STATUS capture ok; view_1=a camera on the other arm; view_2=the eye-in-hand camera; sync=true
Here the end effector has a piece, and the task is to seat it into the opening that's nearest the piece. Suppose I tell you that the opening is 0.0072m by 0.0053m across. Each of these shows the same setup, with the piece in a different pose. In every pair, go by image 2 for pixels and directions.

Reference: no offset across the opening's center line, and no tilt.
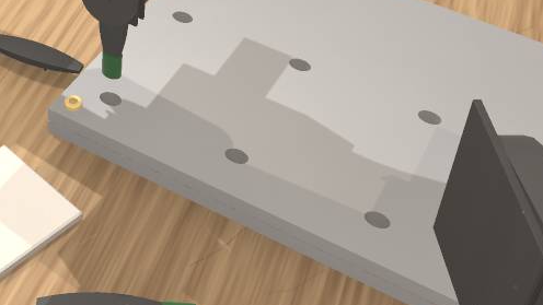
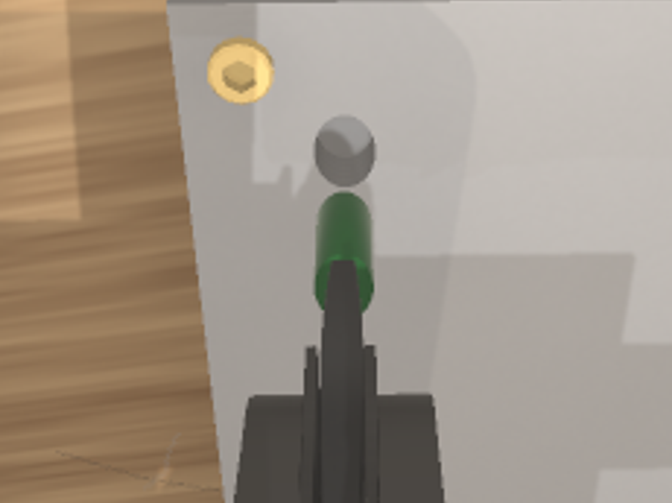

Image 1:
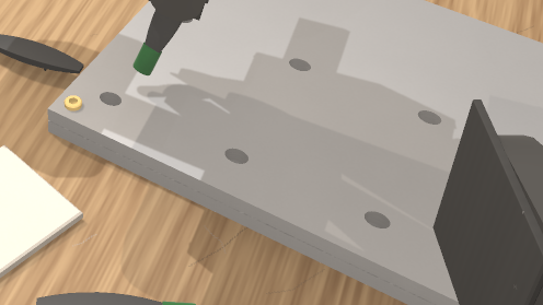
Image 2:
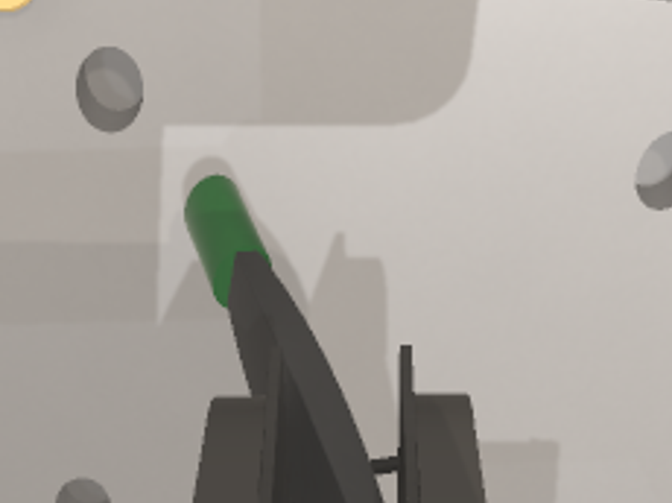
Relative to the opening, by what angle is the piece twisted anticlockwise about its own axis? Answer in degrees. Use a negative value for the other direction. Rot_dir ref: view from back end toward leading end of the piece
1

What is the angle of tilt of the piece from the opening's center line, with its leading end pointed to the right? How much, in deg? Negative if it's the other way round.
-22

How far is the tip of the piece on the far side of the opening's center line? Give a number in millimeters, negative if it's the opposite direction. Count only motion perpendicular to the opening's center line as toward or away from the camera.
4

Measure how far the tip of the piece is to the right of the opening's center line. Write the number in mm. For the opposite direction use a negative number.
10

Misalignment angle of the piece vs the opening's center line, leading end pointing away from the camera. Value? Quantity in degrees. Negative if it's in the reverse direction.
-9

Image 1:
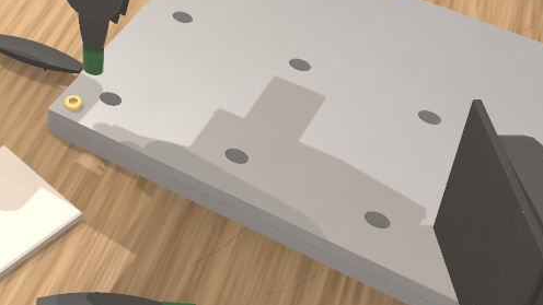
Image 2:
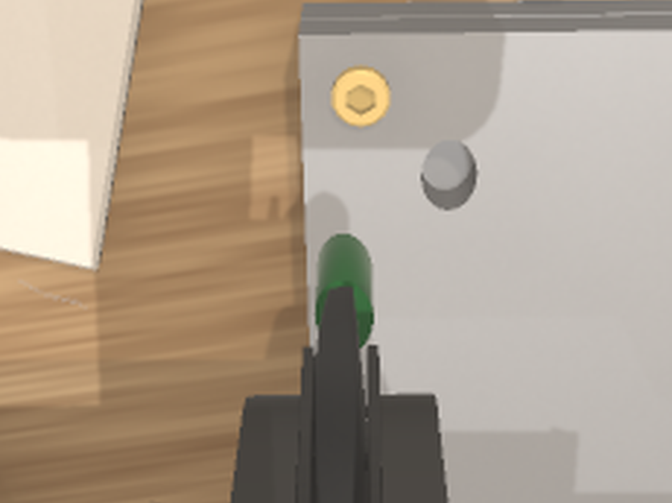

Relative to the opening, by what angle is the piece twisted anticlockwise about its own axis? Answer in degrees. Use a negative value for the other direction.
5

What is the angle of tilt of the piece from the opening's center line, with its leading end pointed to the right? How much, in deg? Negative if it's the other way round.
0

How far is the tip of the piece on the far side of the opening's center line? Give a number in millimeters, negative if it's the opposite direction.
-1

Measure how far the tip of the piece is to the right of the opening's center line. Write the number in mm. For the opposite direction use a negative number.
-10

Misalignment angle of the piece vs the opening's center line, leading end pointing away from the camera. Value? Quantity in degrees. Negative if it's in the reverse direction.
0
